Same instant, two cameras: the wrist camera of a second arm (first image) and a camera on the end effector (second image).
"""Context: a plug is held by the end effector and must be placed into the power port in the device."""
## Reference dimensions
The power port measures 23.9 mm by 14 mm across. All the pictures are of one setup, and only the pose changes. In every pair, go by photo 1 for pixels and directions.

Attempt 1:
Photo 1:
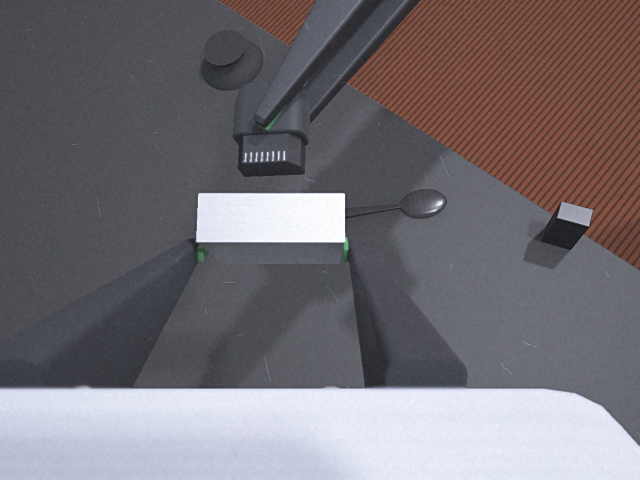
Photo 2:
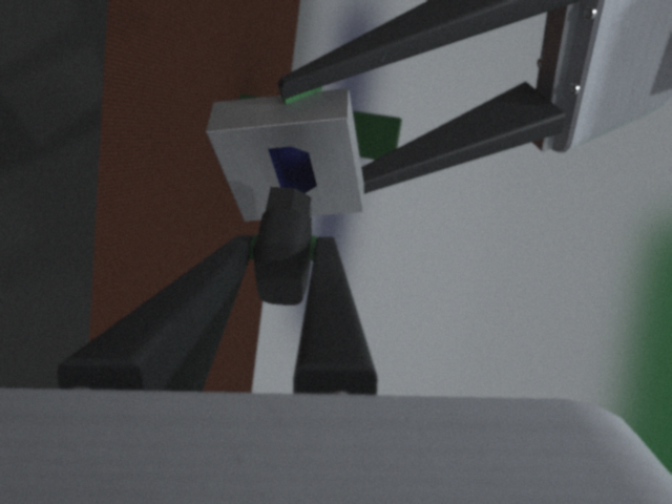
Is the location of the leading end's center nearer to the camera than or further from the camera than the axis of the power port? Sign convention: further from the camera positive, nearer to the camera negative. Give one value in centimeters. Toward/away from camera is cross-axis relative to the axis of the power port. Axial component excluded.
0.08
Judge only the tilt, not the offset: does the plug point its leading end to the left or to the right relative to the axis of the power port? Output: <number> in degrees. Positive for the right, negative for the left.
-1
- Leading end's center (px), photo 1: (269, 169)
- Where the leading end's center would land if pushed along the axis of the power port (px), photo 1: (268, 210)
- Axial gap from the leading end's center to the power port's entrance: 1.53 cm

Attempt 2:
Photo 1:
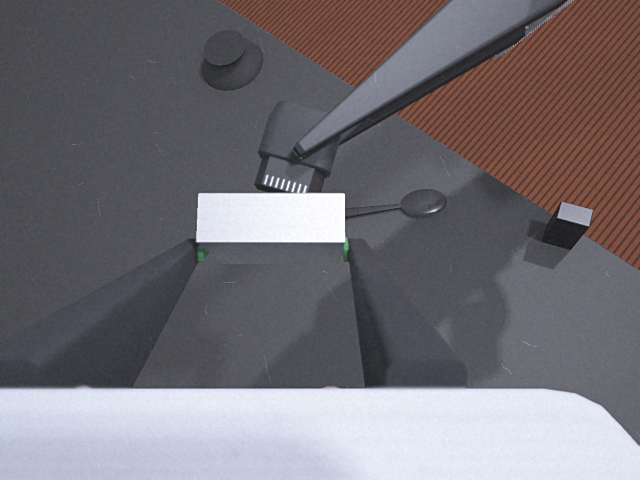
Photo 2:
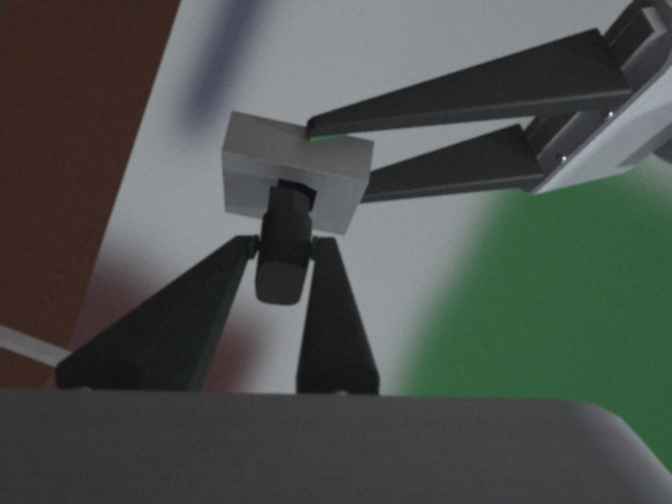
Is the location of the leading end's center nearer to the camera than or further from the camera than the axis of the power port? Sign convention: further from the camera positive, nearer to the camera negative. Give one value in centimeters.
0.20
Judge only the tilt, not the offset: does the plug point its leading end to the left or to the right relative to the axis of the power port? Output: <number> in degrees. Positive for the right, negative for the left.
-16
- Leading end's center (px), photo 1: (285, 194)
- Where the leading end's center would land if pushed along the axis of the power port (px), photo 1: (285, 211)
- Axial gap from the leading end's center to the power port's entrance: 0.62 cm

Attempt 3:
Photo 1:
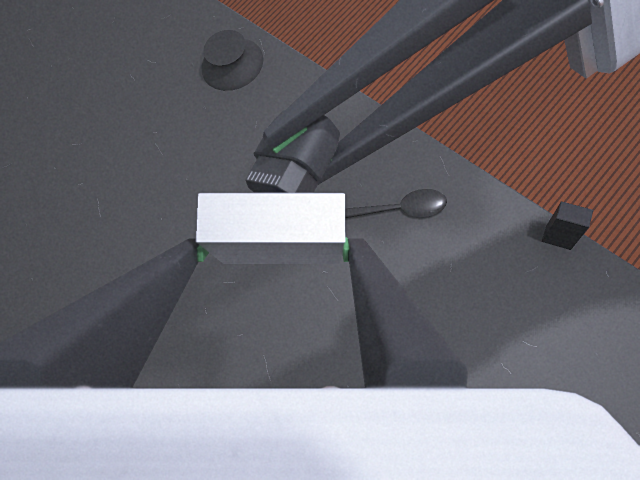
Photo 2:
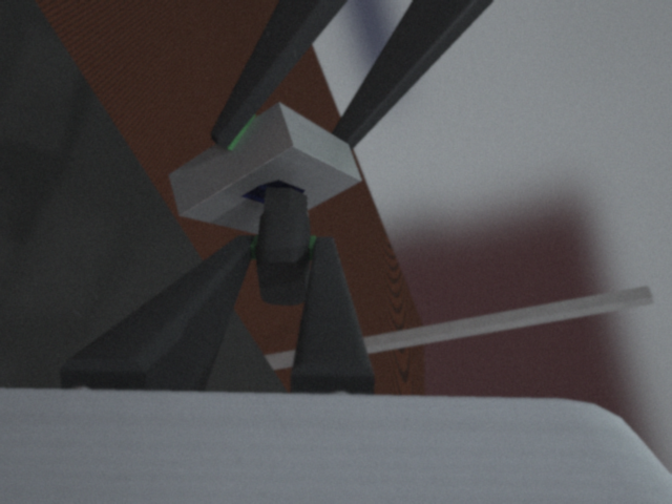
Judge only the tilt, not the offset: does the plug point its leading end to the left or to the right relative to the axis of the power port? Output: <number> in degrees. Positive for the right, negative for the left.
-27
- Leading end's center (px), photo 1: (271, 193)
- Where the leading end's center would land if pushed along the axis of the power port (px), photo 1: (271, 209)
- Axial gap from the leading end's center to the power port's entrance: 0.60 cm

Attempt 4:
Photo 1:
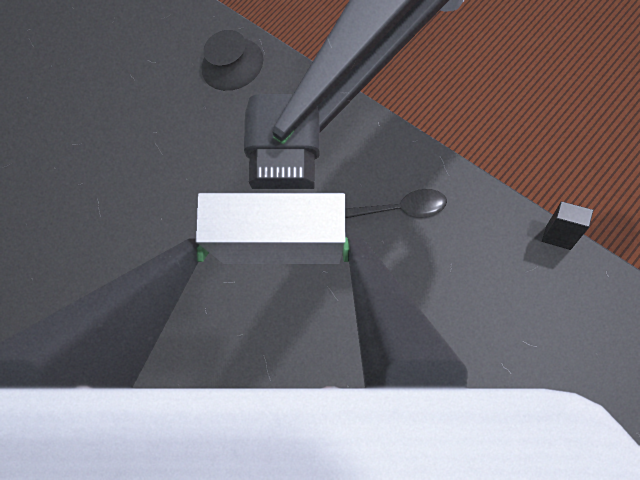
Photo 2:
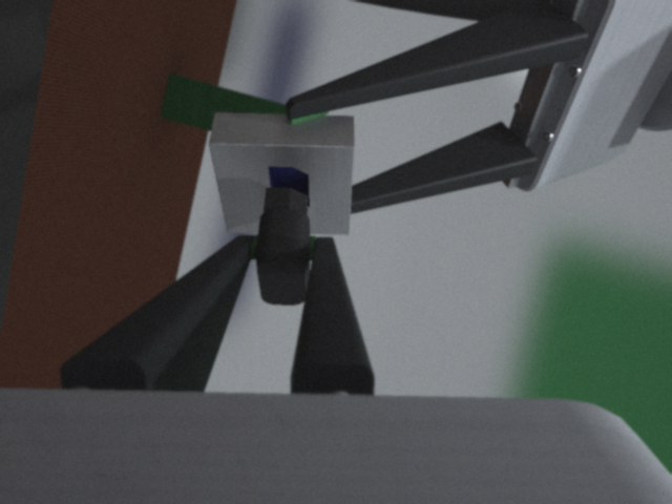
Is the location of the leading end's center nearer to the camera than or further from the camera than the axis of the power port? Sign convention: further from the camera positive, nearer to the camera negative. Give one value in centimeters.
0.00
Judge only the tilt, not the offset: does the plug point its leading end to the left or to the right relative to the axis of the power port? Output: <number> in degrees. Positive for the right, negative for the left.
0
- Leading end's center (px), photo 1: (281, 183)
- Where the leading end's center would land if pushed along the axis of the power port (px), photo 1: (281, 209)
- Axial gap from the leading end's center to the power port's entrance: 0.97 cm

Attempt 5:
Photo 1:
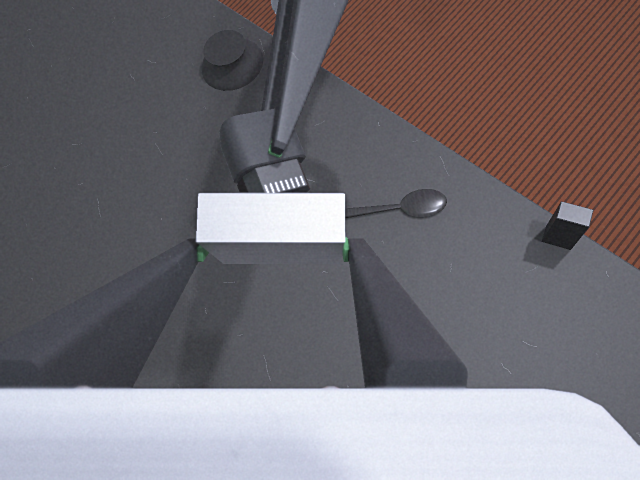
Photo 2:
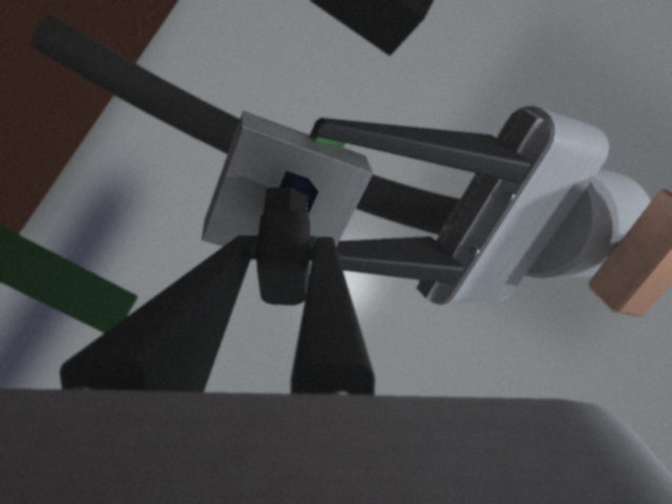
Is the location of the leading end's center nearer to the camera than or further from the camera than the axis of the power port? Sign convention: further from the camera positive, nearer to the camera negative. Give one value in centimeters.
0.18
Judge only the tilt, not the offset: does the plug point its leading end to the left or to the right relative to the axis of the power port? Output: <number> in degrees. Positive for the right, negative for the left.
21
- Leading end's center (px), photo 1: (281, 197)
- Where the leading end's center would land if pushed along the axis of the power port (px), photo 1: (281, 210)
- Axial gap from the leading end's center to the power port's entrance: 0.50 cm
